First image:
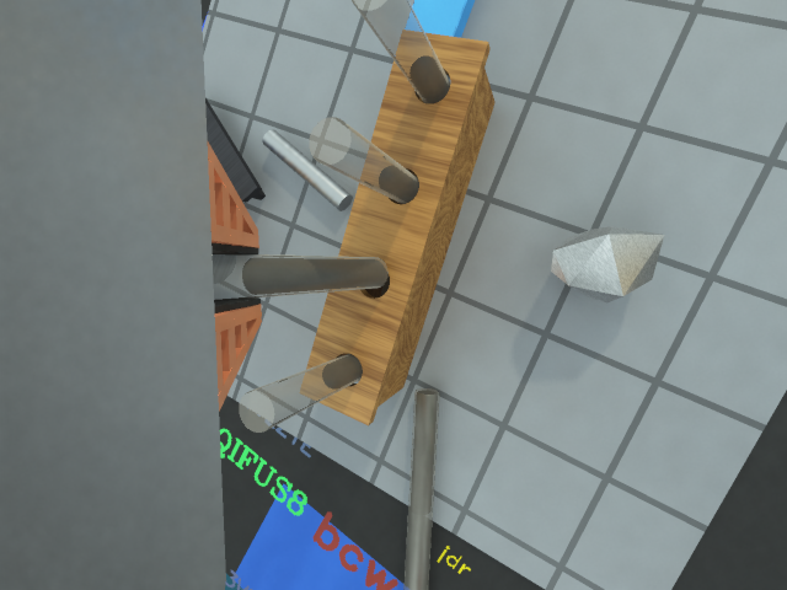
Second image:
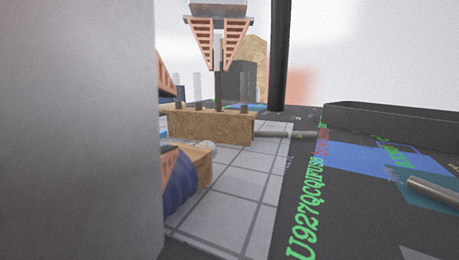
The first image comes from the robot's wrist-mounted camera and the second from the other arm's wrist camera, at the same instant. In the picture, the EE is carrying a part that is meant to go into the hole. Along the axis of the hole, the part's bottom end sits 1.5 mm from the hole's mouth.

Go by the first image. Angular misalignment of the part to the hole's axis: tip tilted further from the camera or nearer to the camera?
Nearer
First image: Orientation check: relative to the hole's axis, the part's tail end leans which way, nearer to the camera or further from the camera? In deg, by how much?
13.0° further
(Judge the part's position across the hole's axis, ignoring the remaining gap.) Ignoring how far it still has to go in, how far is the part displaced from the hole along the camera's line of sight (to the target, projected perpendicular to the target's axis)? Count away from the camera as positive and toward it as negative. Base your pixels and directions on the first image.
-1.9 mm
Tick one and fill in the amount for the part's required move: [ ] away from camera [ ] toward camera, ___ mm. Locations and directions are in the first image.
Away from camera, 1.9 mm
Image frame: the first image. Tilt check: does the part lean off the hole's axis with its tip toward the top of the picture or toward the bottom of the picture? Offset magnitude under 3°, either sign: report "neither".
neither
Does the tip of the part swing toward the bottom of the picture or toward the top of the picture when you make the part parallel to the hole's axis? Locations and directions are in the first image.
Down
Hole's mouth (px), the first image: (373, 281)
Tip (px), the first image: (376, 272)
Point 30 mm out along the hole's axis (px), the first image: (338, 281)
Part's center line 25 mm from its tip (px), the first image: (333, 273)
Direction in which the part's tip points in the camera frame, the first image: [0.54, -0.06, 0.84]
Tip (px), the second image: (218, 110)
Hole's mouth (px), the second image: (220, 111)
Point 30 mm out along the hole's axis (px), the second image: (220, 91)
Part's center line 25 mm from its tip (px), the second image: (218, 94)
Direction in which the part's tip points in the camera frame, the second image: [-0.03, 0.87, 0.50]
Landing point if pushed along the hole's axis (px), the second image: (218, 111)
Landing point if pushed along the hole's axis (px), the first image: (378, 272)
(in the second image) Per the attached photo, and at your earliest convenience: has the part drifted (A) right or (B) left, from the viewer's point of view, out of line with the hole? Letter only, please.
B
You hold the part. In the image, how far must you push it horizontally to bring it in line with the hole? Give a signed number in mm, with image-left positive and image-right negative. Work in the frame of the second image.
-3.1 mm
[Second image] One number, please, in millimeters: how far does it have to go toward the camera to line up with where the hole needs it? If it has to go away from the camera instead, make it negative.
+2.1 mm
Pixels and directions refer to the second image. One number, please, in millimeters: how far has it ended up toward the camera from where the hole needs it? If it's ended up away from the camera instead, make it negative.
-2.1 mm
